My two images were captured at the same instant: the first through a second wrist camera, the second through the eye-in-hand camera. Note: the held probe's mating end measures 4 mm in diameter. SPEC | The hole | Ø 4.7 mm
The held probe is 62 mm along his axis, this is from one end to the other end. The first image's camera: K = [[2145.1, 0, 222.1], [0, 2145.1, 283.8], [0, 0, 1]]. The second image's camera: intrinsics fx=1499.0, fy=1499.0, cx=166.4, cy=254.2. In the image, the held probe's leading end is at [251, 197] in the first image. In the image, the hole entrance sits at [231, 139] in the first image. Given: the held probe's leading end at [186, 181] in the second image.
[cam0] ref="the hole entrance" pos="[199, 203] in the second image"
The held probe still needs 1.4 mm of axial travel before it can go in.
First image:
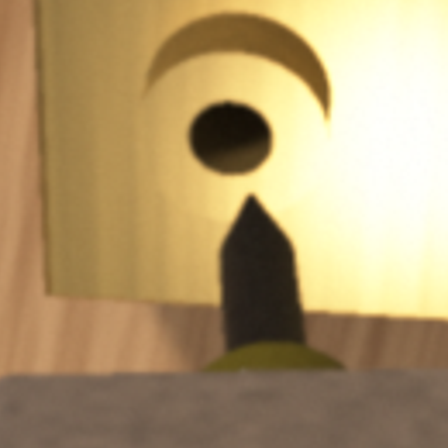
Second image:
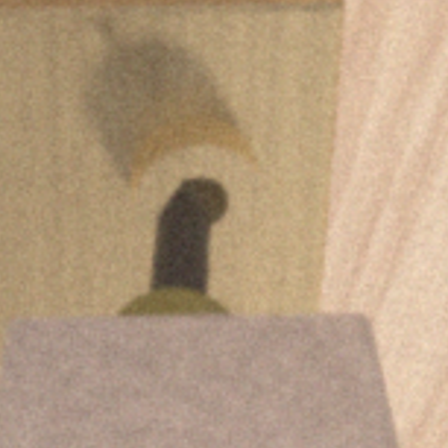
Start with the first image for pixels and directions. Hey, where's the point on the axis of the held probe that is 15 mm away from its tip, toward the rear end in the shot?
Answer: [266, 353]
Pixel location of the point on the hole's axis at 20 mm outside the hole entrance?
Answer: [194, 350]
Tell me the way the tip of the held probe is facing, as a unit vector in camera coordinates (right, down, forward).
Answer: [-0.04, -0.54, 0.84]
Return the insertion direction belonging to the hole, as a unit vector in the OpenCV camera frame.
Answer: [0.09, -0.55, 0.83]
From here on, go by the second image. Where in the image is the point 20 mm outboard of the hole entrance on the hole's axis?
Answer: [228, 354]
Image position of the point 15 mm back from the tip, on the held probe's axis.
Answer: [178, 294]
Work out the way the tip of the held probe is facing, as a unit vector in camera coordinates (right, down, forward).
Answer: [0.05, -0.56, 0.83]
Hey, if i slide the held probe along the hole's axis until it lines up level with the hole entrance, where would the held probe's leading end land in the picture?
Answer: [184, 172]
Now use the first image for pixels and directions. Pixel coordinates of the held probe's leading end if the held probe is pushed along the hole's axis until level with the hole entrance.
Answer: [253, 184]
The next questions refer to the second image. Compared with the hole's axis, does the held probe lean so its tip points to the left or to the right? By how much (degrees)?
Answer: right, 7°
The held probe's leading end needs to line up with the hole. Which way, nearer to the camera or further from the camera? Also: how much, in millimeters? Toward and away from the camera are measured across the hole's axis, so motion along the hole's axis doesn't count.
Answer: further, 3 mm
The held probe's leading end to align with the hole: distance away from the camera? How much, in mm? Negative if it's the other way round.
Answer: 3
